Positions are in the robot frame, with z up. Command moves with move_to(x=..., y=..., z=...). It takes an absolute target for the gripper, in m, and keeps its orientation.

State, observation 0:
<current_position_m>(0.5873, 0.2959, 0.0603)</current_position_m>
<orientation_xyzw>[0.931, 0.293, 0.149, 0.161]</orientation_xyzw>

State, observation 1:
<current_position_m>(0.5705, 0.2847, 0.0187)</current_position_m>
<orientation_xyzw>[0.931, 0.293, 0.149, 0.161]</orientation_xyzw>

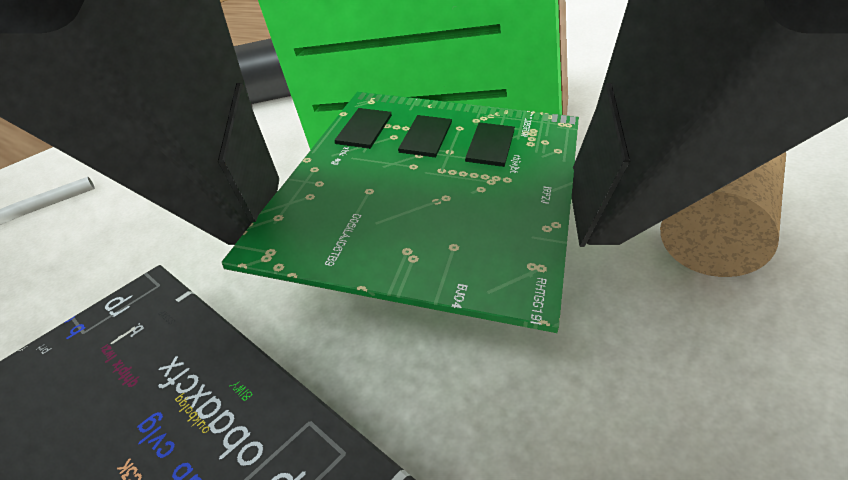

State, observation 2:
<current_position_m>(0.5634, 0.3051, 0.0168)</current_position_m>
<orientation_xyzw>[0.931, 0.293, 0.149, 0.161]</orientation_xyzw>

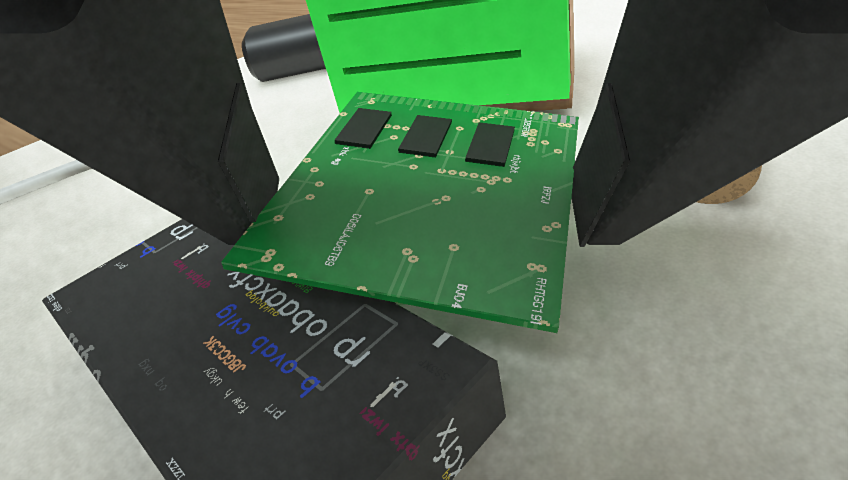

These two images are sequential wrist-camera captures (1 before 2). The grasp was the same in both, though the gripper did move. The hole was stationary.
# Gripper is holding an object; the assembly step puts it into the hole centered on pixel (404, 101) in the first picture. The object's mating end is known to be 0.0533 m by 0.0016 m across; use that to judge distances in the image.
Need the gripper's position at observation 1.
(0.5705, 0.2847, 0.0187)
